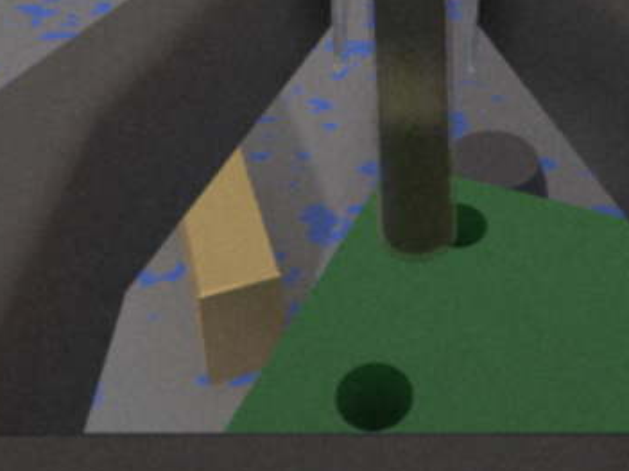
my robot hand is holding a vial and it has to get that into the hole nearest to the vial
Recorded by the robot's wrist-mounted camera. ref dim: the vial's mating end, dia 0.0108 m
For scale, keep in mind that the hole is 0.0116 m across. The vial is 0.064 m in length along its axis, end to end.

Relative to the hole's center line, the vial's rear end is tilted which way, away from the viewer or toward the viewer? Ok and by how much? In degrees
Away, 6 degrees
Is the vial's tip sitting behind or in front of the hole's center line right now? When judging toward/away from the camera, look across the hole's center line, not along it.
In front
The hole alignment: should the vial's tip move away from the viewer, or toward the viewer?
Away
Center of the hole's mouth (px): [374, 395]
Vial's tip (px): [416, 239]
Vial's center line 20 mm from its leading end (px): [412, 106]
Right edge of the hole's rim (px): [413, 394]
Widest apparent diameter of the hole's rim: 79 px
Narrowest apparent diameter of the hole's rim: 69 px
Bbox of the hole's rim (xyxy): [335, 362, 413, 431]
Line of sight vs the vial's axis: 54 degrees
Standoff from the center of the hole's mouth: 29.7 mm
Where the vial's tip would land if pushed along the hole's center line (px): [418, 400]
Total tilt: 6 degrees
